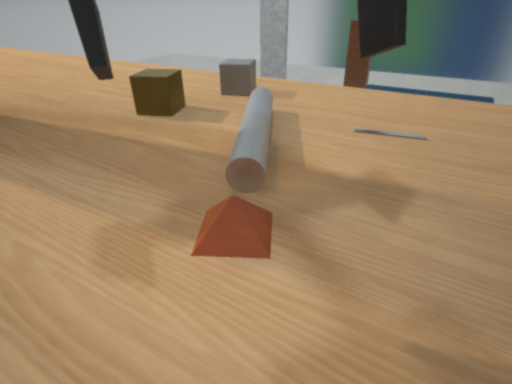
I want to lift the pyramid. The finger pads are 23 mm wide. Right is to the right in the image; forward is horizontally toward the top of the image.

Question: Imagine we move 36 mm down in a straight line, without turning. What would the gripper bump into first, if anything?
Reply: Nothing
